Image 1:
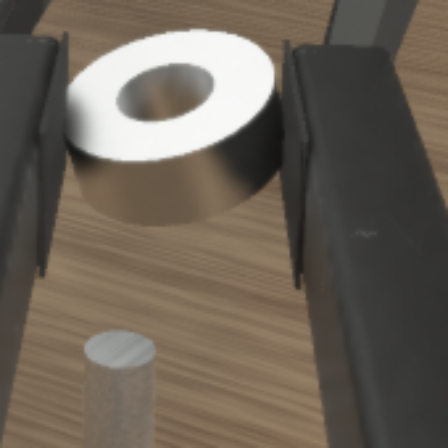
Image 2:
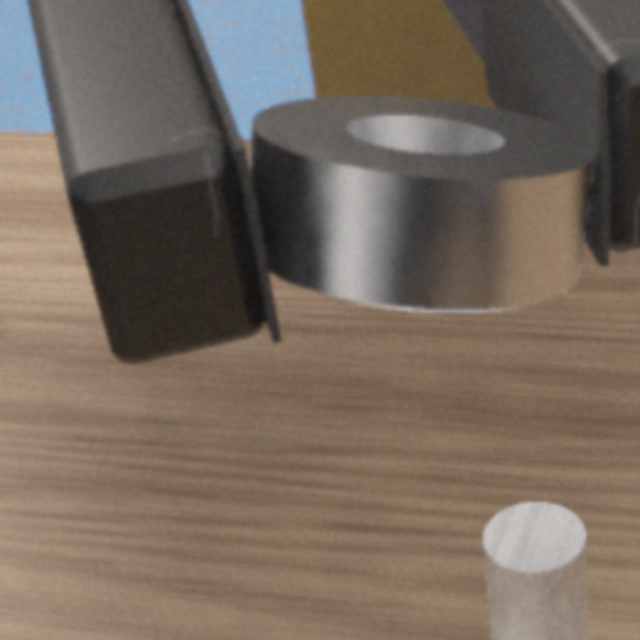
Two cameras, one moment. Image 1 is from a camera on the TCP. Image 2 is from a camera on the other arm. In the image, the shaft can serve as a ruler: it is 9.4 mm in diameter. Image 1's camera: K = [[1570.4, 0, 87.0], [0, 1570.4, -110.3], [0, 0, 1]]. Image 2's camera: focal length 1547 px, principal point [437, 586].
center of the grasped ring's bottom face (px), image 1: [182, 157]
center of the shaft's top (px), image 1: [120, 348]
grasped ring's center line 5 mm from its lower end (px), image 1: [173, 124]
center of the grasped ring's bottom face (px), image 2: [414, 258]
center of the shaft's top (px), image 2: [534, 536]
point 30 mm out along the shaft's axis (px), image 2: [519, 259]
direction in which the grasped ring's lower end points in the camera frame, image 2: [-0.09, 0.87, 0.48]
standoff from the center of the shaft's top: 29.2 mm
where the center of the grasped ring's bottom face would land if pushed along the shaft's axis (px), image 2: [443, 523]
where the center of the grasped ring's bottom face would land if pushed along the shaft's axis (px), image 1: [176, 370]
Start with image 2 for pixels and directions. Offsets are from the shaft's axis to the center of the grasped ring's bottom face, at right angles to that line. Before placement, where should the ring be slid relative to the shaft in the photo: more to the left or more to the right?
It should be slid more to the right.
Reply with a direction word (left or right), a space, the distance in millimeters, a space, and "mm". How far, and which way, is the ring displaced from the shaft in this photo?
left 8.3 mm
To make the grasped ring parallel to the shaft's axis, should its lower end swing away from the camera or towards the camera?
away
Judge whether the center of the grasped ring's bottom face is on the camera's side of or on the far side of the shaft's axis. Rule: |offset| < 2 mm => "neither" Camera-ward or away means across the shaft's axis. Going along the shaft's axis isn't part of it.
far side
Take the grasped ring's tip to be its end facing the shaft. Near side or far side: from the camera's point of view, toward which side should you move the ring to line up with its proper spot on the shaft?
Near side
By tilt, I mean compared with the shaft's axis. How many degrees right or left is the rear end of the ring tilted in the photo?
10° right.
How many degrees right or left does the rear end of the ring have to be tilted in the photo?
10° left.
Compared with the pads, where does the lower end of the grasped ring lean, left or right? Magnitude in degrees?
14° left
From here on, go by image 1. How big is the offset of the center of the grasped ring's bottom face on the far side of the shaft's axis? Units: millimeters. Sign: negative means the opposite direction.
-4.7
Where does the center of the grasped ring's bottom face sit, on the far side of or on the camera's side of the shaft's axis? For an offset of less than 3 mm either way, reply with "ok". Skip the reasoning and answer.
camera's side
